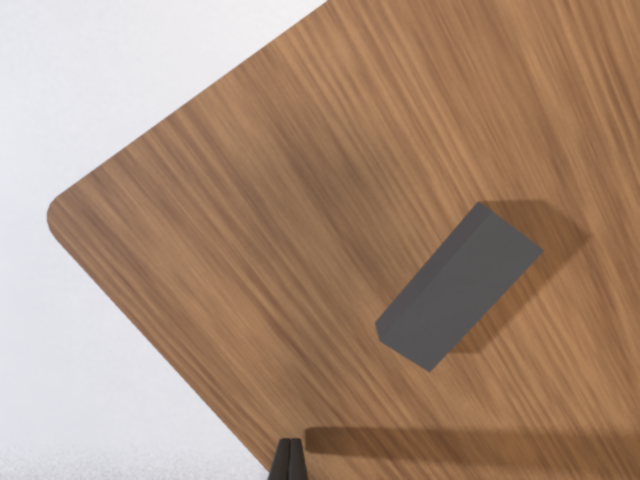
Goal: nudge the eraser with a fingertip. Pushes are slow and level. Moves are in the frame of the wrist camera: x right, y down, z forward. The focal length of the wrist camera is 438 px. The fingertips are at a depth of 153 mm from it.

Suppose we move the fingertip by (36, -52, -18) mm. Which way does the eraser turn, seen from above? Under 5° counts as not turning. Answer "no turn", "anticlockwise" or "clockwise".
clockwise

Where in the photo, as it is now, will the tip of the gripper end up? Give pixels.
(405, 307)

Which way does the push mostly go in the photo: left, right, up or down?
up

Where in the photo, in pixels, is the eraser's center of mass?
(453, 289)

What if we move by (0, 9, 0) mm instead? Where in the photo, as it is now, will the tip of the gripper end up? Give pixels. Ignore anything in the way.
(291, 474)
